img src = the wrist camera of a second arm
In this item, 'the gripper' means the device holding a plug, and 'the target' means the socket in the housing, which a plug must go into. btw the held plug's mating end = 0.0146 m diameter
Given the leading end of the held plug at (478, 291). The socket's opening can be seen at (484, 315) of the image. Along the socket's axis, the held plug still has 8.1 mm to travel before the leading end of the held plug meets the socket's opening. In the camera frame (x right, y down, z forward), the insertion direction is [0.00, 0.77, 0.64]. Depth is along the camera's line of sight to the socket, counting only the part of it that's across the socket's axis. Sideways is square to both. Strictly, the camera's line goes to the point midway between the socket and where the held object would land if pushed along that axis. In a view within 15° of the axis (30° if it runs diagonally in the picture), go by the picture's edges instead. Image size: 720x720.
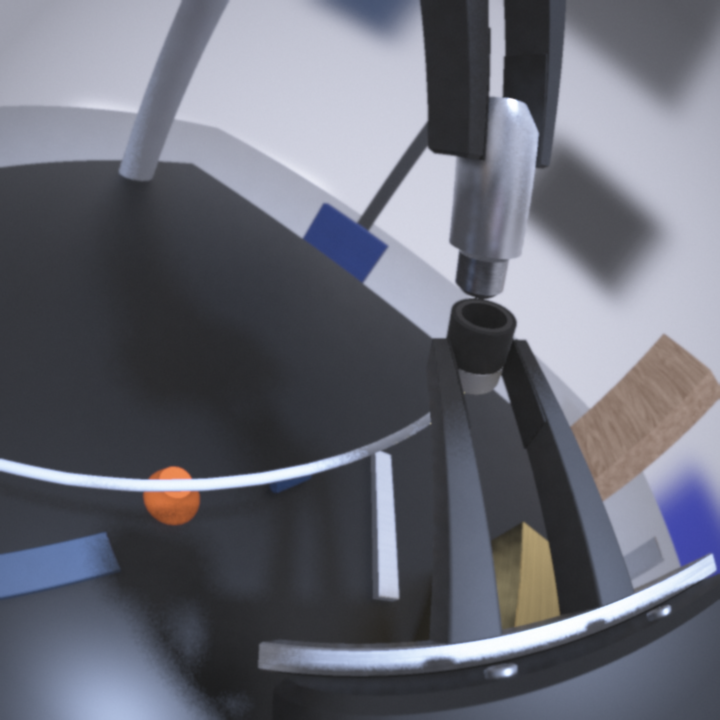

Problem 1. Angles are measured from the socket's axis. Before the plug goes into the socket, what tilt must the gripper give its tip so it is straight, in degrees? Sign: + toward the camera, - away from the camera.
-3.2°
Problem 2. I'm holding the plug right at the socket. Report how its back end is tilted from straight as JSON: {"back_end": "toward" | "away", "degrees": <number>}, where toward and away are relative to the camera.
{"back_end": "away", "degrees": 3.2}
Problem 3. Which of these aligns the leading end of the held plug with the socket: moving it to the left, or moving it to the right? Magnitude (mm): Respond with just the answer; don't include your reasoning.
right, 3.4 mm
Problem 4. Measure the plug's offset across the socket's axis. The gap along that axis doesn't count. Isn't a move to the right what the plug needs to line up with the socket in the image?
Yes
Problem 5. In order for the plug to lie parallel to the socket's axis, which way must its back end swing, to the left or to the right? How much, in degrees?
right, 1.5 deg
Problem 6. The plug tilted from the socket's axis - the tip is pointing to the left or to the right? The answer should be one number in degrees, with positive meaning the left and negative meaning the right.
-1.5
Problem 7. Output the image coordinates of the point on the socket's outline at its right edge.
(507, 321)
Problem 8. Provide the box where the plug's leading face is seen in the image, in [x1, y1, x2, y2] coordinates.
[461, 284, 494, 298]
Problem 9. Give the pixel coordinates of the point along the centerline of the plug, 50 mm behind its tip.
(498, 116)
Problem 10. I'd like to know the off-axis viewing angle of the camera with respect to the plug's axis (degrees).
67.1 deg
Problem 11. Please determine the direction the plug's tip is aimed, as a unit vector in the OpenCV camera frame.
[0.00, 0.81, 0.59]
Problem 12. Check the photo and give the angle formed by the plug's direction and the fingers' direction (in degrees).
0.0 deg
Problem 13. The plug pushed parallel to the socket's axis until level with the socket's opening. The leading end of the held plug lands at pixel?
(473, 314)
